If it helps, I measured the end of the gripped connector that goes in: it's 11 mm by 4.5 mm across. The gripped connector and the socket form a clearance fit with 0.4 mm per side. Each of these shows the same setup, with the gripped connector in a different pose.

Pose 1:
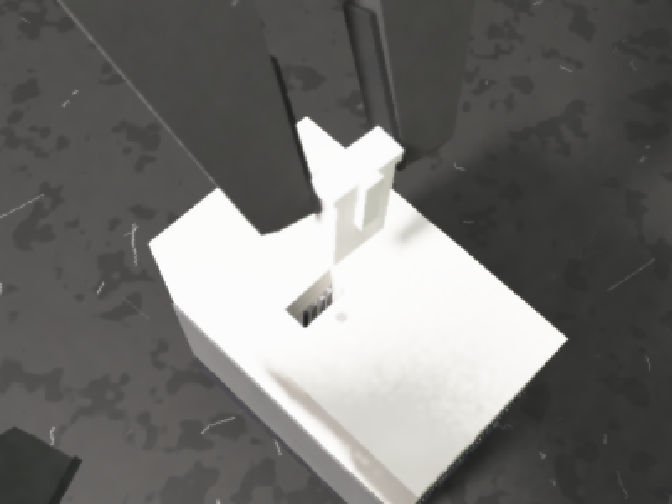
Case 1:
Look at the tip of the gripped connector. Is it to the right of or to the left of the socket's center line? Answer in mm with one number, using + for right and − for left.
+4.7
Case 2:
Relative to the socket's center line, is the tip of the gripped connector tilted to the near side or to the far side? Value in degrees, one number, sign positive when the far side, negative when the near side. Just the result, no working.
0

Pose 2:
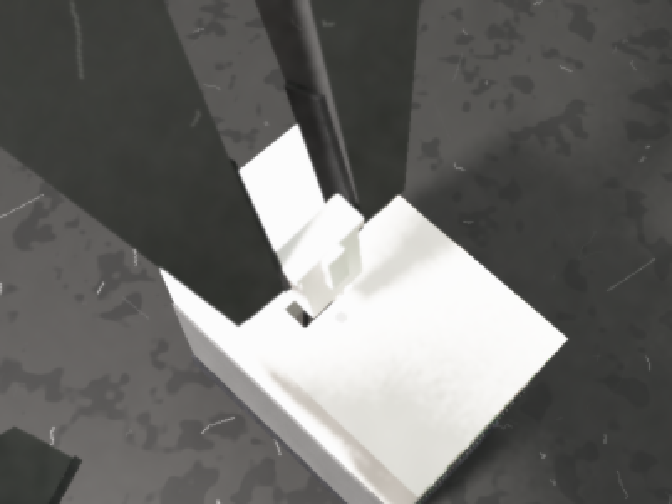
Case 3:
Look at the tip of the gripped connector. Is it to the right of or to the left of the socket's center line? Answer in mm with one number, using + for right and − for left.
+1.7
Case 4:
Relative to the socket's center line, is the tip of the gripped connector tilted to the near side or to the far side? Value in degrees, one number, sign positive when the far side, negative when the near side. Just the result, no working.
+8

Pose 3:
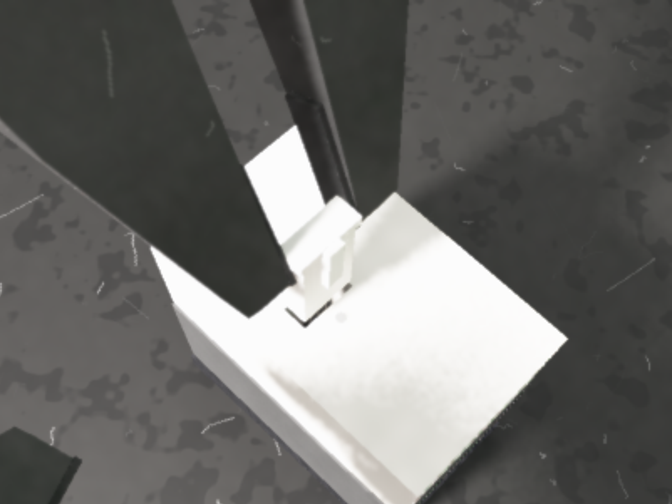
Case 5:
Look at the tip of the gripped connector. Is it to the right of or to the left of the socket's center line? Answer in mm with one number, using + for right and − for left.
0.0
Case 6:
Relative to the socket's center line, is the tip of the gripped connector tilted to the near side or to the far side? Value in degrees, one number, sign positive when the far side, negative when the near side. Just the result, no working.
0

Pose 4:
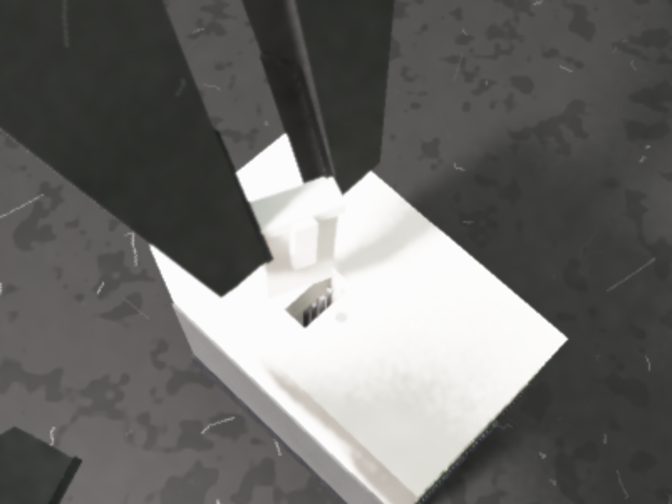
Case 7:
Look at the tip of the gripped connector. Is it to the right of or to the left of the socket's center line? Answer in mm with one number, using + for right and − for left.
-3.8
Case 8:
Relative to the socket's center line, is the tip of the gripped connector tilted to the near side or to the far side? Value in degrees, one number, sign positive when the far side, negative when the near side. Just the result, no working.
-2

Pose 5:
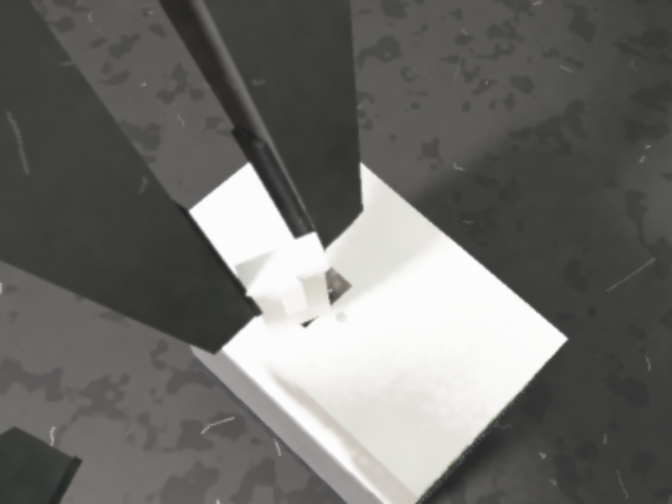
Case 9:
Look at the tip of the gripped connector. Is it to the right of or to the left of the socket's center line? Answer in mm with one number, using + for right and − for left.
-3.9
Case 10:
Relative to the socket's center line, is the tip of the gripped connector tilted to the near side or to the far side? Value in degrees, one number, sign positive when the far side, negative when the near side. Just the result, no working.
+4

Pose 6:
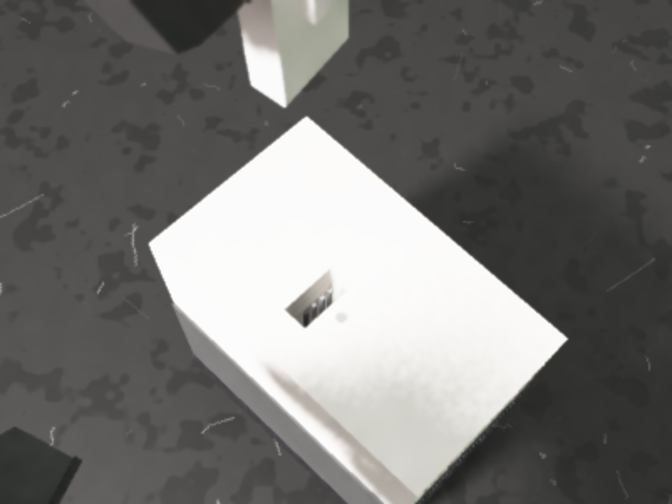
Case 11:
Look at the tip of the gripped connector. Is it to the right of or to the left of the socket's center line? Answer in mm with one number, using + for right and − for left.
-2.1
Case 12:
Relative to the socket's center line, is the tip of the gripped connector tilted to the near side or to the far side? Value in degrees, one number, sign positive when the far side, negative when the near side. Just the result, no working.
+3
